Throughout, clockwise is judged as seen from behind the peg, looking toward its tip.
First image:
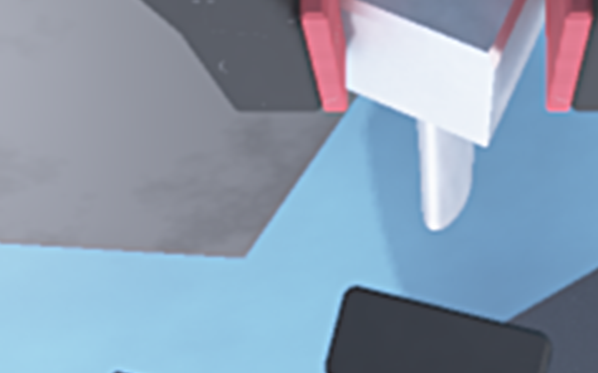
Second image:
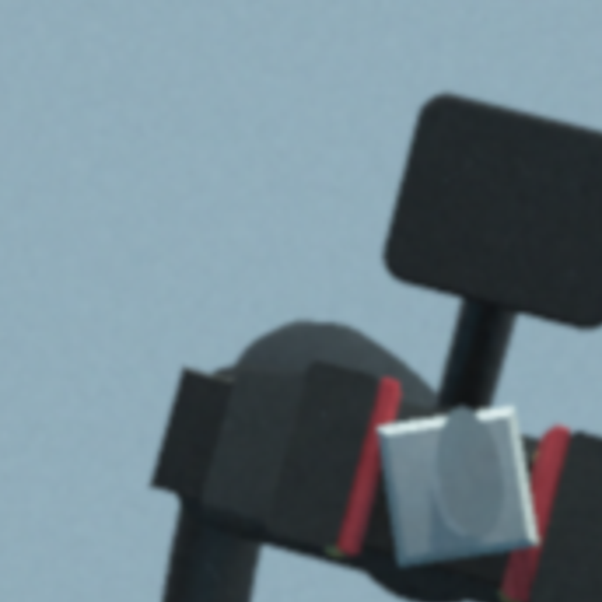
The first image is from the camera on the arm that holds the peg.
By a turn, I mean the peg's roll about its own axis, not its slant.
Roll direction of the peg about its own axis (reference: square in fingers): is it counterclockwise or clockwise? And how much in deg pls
24 deg clockwise
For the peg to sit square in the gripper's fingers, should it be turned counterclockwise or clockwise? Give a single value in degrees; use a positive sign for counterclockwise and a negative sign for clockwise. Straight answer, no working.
24
